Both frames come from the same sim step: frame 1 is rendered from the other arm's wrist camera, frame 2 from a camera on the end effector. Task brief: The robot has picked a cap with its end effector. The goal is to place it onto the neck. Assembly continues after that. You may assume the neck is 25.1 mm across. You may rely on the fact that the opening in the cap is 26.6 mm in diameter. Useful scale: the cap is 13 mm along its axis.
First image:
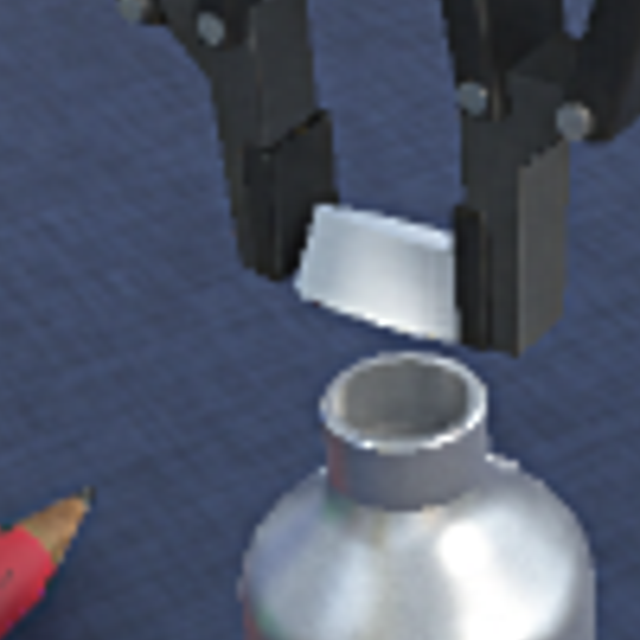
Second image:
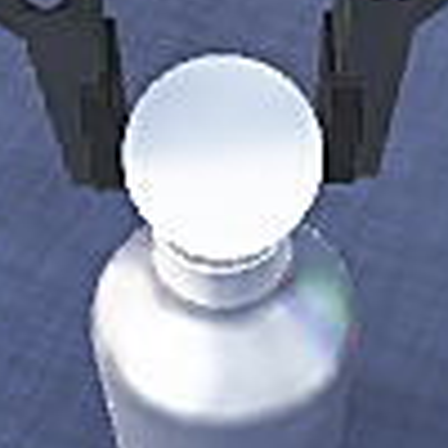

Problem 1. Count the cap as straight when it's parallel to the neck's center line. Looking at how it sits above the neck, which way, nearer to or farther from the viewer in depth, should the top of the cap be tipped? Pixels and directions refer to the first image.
Toward the viewer
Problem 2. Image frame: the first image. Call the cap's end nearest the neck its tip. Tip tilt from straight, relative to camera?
26° toward the camera.
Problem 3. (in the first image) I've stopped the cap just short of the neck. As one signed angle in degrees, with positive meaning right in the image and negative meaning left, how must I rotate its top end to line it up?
-19°
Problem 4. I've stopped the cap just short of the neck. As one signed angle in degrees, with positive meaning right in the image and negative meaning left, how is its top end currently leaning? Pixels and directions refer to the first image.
19°
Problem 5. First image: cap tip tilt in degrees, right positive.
-19
